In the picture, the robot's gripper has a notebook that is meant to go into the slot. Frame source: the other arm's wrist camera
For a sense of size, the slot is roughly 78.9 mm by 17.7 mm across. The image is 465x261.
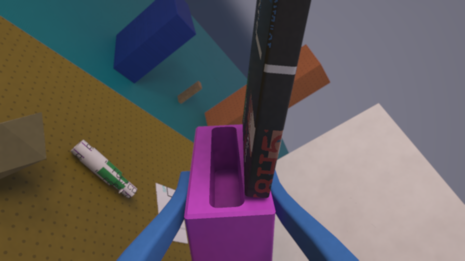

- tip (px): (253, 151)
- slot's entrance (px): (225, 159)
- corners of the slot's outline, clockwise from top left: (211, 127), (236, 126), (245, 206), (208, 208)
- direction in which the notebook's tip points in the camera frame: [-0.08, 0.84, 0.54]
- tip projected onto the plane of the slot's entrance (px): (253, 158)
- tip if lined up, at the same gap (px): (224, 152)
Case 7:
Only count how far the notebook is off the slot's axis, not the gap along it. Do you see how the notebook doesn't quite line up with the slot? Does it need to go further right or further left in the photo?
It needs to go further left.
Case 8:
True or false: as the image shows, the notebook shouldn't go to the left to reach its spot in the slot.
False
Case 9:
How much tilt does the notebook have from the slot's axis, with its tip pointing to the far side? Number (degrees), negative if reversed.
+2
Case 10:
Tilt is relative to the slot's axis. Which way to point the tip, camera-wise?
Toward the camera.
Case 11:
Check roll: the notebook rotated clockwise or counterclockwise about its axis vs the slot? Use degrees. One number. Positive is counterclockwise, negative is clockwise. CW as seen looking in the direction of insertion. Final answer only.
-3
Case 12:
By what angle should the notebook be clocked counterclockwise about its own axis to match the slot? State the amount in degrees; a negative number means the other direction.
+3
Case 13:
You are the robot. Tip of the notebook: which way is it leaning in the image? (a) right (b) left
b
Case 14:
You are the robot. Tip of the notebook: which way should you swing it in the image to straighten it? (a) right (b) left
a
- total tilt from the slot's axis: 7°
